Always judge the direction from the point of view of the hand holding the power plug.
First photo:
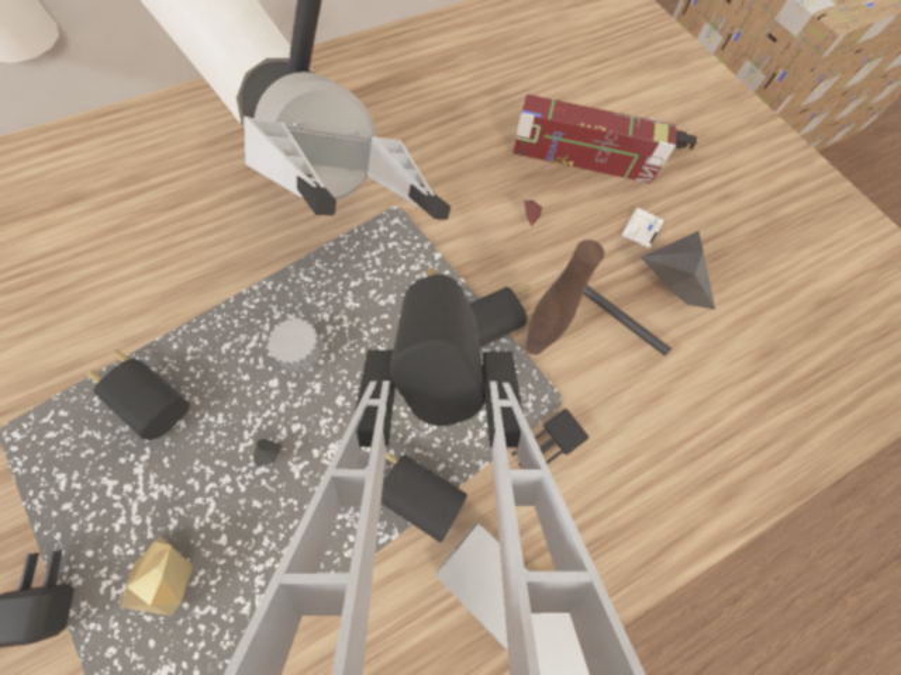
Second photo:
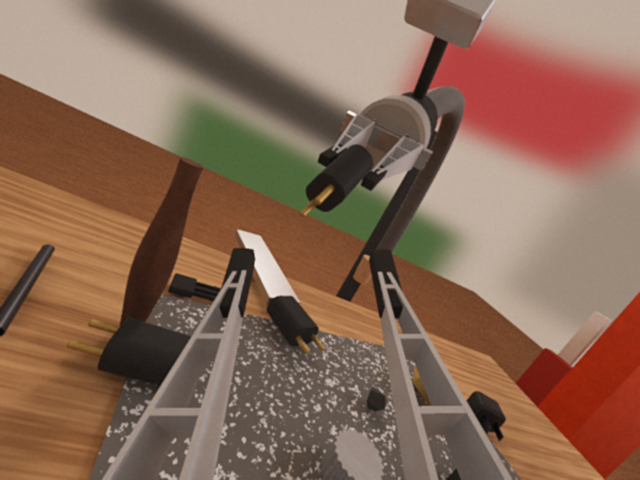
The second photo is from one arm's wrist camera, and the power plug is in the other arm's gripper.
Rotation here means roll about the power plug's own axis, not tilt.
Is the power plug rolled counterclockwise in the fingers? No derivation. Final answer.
Yes
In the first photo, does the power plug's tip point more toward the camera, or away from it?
Away
